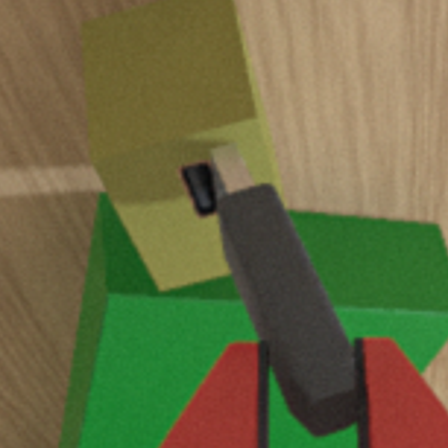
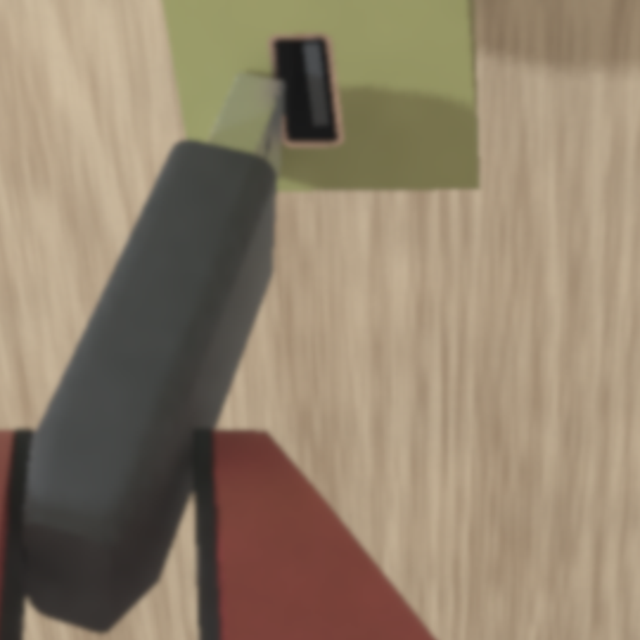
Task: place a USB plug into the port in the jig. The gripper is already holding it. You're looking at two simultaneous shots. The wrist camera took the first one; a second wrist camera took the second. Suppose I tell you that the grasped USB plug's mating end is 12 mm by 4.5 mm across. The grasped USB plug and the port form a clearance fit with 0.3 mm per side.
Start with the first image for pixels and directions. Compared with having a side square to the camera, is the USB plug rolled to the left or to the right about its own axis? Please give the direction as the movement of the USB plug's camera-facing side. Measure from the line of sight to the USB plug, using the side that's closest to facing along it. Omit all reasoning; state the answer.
right
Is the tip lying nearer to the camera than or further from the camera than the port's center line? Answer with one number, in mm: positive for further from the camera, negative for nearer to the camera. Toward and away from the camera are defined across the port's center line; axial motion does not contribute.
-4.0
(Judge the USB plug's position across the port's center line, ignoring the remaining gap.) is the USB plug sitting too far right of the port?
yes
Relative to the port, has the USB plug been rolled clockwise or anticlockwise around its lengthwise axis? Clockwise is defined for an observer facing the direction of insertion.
clockwise
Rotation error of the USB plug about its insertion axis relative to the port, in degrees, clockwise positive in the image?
+8
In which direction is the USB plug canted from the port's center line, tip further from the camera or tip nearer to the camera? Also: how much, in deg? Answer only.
further, 1°
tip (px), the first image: (226, 172)
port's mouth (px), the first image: (203, 190)
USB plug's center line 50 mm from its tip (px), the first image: (333, 411)
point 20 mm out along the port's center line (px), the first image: (217, 281)
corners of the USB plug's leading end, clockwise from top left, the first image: (208, 148), (235, 141), (242, 194), (217, 201)
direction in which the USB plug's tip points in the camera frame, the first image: [-0.33, -0.81, 0.48]
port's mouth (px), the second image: (306, 91)
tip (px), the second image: (259, 123)
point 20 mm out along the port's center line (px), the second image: (290, 242)
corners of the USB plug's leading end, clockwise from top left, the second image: (238, 70), (284, 80), (280, 175), (235, 165)
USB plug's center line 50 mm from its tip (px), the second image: (71, 572)
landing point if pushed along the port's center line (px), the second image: (260, 119)
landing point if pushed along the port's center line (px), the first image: (225, 169)
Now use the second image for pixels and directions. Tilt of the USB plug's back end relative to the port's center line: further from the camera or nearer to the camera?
further
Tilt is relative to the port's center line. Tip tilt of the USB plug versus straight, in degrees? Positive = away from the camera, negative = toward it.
-2°
